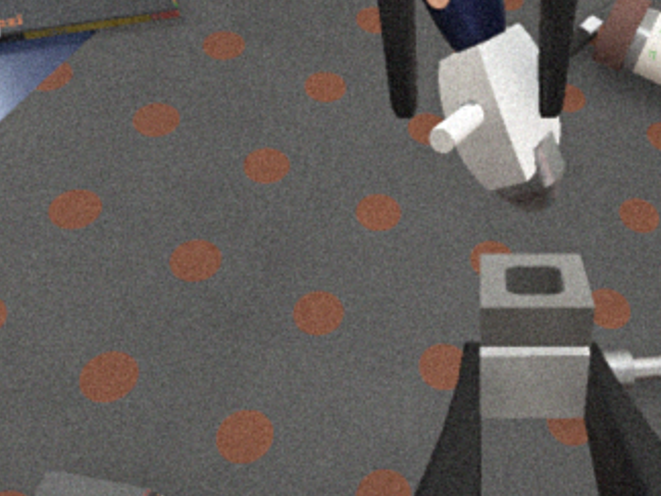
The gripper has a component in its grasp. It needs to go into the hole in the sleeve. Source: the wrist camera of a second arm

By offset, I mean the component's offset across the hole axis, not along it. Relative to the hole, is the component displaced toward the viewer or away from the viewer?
Toward the viewer
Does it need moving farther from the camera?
Yes.
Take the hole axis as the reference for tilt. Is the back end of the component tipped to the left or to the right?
left
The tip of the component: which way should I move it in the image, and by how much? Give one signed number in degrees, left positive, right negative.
21.9°
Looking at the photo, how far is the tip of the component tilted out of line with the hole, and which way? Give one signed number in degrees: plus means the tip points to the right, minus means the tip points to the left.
21.9°
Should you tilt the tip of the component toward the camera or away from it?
away
